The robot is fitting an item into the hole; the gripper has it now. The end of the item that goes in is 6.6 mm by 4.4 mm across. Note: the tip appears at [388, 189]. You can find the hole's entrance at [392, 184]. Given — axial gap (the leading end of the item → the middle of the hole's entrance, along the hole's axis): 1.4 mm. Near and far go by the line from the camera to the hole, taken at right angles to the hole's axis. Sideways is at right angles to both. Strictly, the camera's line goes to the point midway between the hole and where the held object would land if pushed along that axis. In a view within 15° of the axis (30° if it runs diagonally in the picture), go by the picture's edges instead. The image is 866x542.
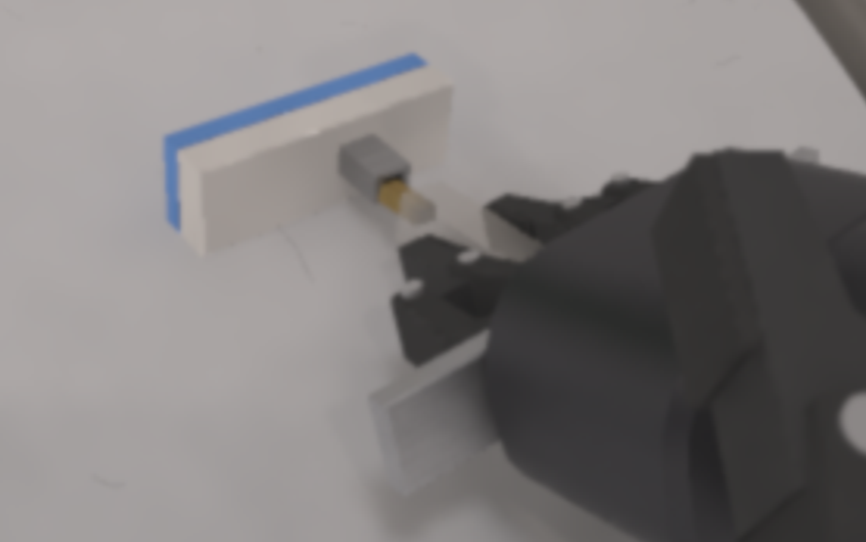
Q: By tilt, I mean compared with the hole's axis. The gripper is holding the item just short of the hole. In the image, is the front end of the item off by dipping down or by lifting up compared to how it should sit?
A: down

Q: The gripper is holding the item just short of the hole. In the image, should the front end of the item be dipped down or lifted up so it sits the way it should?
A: up

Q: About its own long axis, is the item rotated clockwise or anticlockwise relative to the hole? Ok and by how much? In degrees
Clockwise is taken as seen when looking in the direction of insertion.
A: Can't tell exactly from this view: somewhere between 43 deg clockwise and 1 deg anticlockwise. A closer look or another angle would help.

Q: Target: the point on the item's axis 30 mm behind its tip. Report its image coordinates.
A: [474, 246]

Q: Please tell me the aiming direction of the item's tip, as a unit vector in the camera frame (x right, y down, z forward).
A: [-0.55, -0.41, 0.73]

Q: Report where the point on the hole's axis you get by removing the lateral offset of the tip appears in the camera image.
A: [396, 187]

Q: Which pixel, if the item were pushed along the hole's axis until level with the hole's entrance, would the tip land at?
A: [385, 186]
